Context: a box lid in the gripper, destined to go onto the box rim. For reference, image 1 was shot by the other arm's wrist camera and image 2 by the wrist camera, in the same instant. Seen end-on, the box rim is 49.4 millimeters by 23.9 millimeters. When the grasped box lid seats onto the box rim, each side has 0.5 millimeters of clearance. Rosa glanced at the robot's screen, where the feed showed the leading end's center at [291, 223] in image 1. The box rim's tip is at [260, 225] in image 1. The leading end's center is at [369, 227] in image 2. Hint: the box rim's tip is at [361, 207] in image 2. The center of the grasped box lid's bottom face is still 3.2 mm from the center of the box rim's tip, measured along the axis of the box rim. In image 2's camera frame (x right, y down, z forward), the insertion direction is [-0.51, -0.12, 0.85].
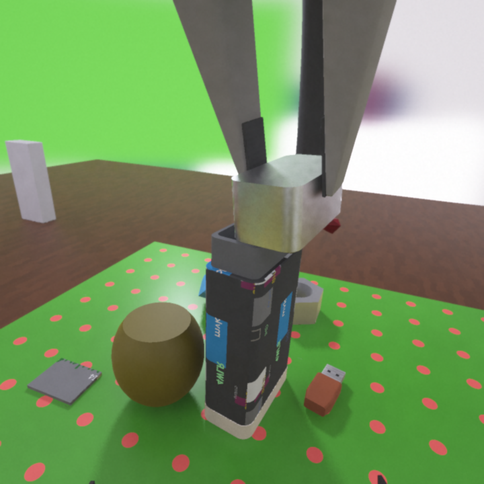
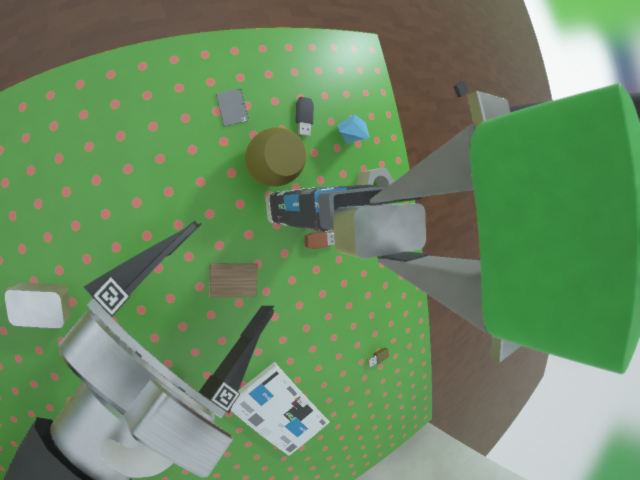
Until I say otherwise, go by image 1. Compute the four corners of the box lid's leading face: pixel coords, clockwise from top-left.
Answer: [229, 239], [289, 201], [343, 209], [294, 256]
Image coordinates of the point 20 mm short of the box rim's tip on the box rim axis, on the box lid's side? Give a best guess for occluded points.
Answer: [263, 182]
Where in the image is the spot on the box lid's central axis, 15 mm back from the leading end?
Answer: [292, 190]
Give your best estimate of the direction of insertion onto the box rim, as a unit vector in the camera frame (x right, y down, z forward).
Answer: [-0.04, 0.92, 0.38]
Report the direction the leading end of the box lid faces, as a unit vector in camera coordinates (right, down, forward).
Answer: [0.05, 0.90, 0.43]
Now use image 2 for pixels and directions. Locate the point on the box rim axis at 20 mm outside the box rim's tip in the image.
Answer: [382, 208]
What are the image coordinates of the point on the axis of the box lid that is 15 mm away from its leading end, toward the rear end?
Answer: [383, 228]
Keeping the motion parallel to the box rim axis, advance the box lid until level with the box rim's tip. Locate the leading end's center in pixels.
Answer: [366, 227]
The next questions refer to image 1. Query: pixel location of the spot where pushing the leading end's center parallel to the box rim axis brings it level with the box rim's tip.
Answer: [290, 230]
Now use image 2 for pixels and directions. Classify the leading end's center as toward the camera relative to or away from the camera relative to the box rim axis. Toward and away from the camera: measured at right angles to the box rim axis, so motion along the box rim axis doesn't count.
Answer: Away
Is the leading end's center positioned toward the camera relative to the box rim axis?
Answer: No
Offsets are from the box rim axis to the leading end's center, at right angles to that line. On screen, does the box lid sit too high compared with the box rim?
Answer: No
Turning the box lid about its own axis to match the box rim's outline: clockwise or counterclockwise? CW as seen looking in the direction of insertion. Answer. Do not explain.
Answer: Counterclockwise
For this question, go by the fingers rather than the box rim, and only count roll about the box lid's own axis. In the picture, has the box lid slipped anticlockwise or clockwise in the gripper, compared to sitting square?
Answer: clockwise
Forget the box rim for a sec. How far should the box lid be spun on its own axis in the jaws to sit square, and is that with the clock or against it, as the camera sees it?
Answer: 4 degrees against the clock
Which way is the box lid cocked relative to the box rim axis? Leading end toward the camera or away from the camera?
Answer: Away
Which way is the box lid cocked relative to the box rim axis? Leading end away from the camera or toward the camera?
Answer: Away
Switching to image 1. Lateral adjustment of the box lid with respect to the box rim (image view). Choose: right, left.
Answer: Left
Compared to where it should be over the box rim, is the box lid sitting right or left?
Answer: right
